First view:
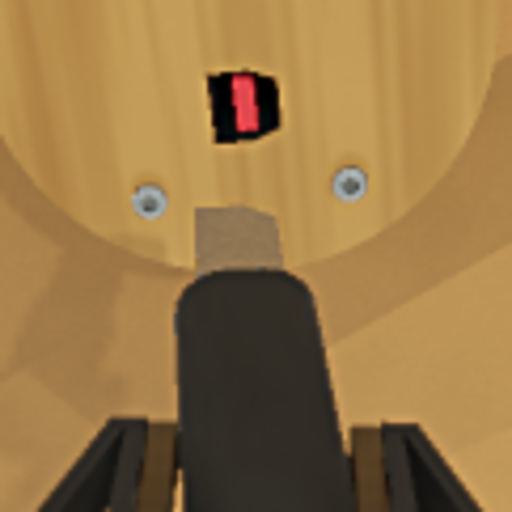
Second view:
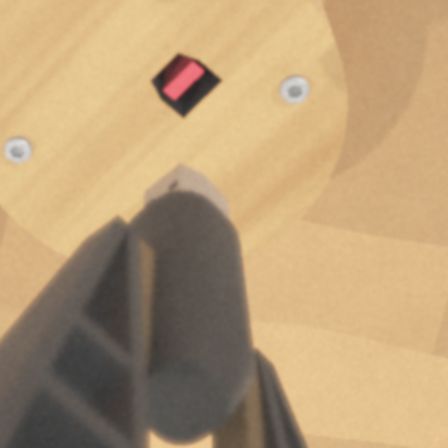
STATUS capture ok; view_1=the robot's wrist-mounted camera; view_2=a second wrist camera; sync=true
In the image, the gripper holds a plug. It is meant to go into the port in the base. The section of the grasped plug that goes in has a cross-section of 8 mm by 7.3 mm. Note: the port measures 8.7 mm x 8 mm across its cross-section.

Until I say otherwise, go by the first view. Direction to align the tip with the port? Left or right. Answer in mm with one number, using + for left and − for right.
-0.2

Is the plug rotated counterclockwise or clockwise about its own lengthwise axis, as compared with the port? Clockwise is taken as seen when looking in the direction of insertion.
clockwise

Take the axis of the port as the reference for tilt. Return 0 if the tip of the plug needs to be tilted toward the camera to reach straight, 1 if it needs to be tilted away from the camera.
1

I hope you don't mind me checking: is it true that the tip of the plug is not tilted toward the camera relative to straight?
No
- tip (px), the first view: x=235, y=241
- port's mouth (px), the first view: x=245, y=106
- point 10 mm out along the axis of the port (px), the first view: x=242, y=141
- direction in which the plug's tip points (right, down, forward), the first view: [-0.06, -0.57, 0.82]
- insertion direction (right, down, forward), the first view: [0.03, -0.49, 0.87]
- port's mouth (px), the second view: x=183, y=83
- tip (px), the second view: x=182, y=197
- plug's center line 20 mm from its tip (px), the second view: x=181, y=276
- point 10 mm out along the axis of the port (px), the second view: x=183, y=112
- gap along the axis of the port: 33.0 mm
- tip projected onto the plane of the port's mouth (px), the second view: x=184, y=84
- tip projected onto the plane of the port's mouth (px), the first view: x=243, y=106

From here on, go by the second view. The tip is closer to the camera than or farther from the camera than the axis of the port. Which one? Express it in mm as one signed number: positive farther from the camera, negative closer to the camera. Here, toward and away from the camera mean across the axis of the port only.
0.2
